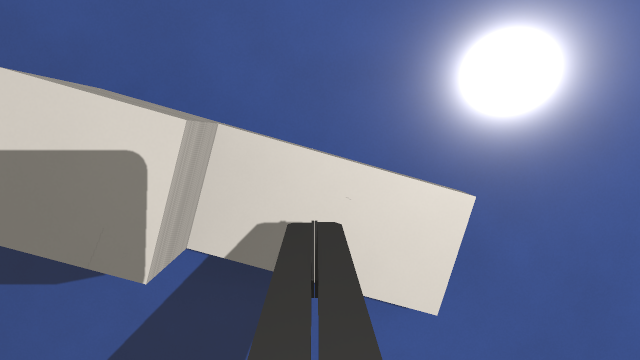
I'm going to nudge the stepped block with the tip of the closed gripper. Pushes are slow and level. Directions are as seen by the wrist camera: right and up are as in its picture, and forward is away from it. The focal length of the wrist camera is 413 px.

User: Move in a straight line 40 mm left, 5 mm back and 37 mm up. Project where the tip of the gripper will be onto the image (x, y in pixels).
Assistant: (183, 111)

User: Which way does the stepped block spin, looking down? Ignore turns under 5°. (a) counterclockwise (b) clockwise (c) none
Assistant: a
